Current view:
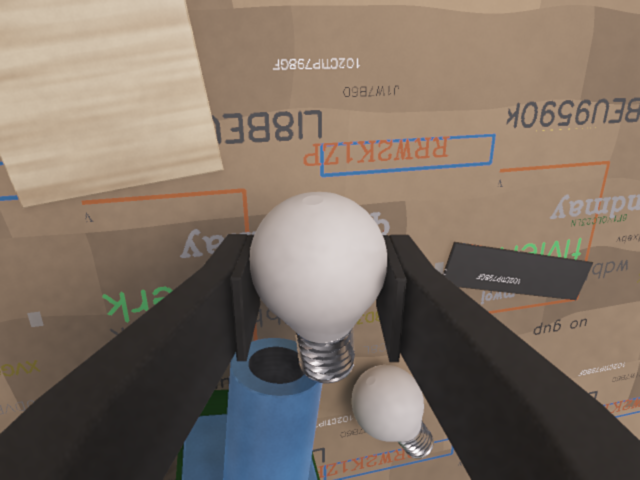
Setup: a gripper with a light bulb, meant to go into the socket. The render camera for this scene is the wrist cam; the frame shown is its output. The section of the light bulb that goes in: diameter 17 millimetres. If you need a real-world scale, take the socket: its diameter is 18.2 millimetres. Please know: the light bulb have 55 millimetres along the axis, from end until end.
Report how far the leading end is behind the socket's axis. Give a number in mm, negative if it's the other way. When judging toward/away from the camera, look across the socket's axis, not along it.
-2

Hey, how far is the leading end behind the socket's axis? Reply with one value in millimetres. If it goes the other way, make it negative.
-2

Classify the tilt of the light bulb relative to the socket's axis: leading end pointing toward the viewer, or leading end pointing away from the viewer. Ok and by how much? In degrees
13° away
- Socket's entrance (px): [277, 364]
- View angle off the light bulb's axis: 42°

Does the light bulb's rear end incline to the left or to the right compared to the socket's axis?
Left
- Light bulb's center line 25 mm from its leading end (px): [321, 298]
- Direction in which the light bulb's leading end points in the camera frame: [0.08, 0.85, 0.52]
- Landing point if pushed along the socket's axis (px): [325, 374]
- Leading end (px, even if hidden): [327, 362]
